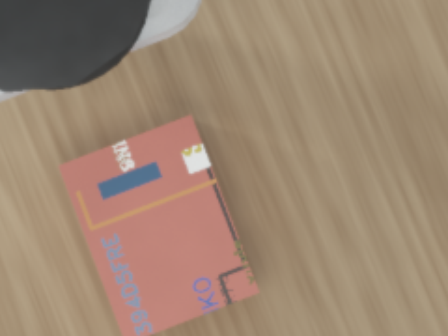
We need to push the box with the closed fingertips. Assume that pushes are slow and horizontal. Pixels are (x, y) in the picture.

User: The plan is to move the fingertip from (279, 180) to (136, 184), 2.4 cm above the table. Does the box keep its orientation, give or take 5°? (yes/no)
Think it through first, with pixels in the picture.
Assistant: In the picture, it goes mostly left.
The center of mass is at (160, 227).
The push's line passes above the center of mass.
Pushing left, above the center of mass, turns it counterclockwise.
Answer: no
